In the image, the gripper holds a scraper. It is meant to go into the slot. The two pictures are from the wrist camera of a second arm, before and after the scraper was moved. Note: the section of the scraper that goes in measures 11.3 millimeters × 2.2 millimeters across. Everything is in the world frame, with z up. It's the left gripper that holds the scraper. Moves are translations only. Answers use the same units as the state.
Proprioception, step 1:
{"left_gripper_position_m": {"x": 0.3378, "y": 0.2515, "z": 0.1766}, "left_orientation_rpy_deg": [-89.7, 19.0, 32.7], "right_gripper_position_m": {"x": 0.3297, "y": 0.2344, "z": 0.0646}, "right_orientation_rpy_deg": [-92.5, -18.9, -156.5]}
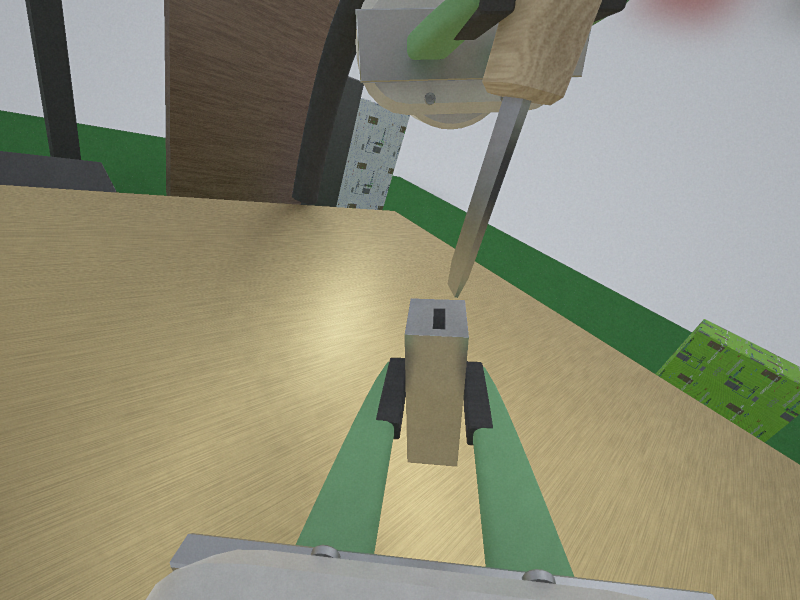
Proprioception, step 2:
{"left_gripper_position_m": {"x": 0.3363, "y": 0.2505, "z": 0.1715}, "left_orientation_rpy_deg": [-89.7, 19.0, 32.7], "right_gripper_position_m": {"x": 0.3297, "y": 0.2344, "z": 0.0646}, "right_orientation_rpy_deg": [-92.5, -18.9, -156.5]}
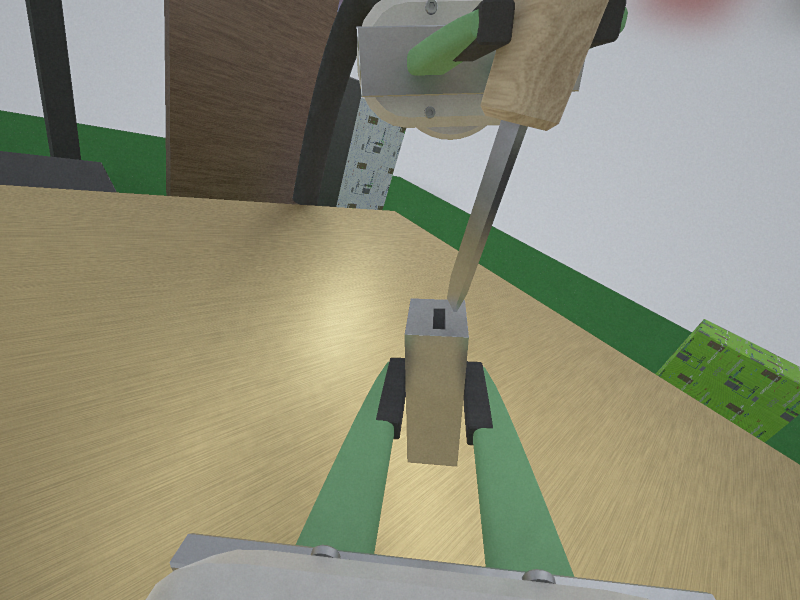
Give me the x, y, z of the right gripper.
{"x": 0.3297, "y": 0.2344, "z": 0.0646}
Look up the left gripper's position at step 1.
{"x": 0.3378, "y": 0.2515, "z": 0.1766}
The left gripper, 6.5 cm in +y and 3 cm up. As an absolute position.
{"x": 0.3363, "y": 0.3155, "z": 0.2015}
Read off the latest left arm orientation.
[-89.7, 19.0, 32.7]
